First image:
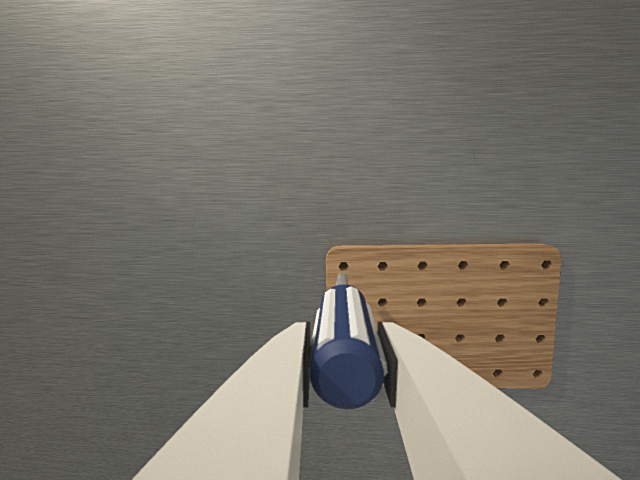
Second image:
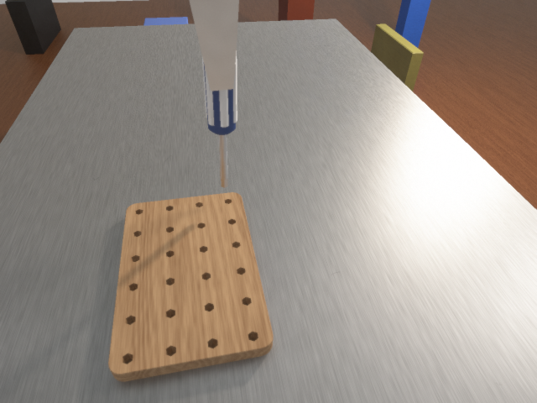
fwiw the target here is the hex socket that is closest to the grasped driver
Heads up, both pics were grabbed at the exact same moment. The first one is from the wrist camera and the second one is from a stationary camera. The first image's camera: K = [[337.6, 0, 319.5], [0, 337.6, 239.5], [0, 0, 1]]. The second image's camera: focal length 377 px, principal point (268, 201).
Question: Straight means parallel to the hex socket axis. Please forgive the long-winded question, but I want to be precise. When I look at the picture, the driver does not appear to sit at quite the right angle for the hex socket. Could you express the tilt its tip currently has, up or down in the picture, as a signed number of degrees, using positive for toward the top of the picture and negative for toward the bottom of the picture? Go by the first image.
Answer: -2°
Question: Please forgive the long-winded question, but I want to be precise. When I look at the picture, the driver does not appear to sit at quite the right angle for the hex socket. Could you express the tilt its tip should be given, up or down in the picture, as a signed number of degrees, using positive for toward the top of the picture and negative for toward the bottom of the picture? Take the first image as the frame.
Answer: +2°
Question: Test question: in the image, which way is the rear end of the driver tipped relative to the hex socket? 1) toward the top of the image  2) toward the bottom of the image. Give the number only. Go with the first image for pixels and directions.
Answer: 1
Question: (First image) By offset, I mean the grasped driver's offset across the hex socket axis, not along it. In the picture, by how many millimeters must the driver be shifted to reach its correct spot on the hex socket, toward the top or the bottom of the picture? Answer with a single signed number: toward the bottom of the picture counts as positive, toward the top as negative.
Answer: -3 mm
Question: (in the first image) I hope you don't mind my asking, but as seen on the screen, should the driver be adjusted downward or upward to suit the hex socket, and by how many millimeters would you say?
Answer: Upward, 3 mm
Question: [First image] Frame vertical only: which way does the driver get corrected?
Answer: Toward the top
